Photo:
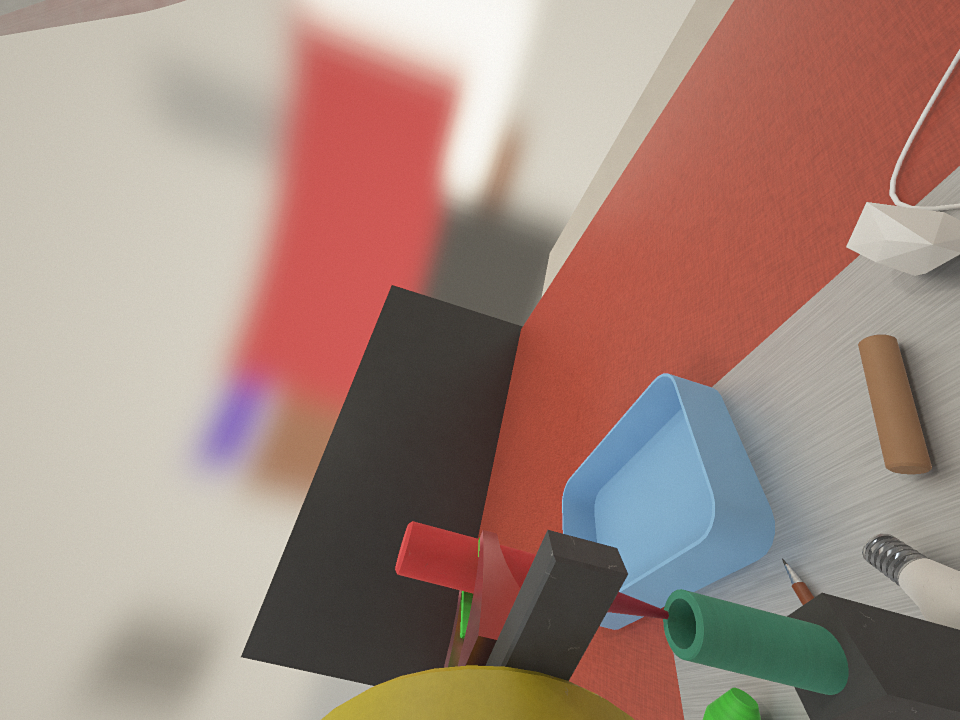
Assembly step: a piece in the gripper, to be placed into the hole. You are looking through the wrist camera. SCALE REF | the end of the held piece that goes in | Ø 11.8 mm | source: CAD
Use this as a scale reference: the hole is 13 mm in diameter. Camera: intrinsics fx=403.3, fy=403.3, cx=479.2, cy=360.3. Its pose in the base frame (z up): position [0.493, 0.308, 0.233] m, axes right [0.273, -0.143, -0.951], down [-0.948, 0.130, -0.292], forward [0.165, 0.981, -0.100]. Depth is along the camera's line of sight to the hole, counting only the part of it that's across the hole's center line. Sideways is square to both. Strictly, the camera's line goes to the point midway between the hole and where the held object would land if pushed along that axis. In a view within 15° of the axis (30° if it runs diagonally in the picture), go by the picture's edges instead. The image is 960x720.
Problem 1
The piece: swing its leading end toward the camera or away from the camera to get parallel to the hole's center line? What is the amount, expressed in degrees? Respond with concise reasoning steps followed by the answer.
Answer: Leading end at (666, 615)
50 mm back along its center line: (518, 576)
If it were straight, that would be at (517, 577)
The difference has a component of 0.3 px toward the camera
At about 1.02 px/mm, that's 0.3 / 1.02 = 0.3 mm
Its back end leans asin(0.3 / 50) = 0° that way
Answer: 0°
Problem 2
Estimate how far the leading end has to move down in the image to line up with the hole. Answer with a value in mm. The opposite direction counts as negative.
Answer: 1.1
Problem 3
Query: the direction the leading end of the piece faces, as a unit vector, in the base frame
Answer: [-0.01, 0.00, -1.00]
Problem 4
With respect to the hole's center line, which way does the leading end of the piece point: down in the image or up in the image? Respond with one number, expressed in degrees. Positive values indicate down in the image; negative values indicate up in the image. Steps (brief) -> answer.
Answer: Leading end at (666, 615)
50 mm back along its center line: (518, 576)
If it were straight, that would be at (517, 577)
The difference has a component of 1.0 px up in the image
At about 3.69 px/mm, that's 1.0 / 3.69 = 0.3 mm
Its back end leans asin(0.3 / 50) = 0° that way
Answer: 0
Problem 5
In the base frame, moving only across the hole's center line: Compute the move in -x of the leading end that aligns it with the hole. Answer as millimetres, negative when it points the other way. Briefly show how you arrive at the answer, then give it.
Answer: Move down in the image ≈ 1.1 mm, along [-0.95, -0.30, 0.00]
Move away from the camera ≈ -6.8 mm, along [-0.30, 0.95, 0.00]
x: 1.1 × -0.95 + -6.8 × -0.3 = 1.0 mm
Answer: -1.0
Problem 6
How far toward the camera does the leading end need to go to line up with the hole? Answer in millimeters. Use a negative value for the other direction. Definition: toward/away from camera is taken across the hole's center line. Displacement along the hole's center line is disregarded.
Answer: 6.8
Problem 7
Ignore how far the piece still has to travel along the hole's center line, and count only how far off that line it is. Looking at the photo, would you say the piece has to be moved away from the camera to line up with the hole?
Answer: No
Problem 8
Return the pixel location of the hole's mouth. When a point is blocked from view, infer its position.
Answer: (681, 623)
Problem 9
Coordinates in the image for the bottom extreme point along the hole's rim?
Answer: (681, 648)
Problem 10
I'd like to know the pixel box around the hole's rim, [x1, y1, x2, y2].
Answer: [667, 598, 696, 649]
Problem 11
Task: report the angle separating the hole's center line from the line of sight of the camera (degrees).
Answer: 54°
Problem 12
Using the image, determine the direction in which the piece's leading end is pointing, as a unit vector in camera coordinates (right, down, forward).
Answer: [0.95, 0.30, 0.10]
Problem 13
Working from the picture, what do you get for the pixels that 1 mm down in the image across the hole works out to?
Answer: 3.9
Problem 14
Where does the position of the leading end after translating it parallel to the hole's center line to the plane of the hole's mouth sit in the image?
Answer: (666, 615)
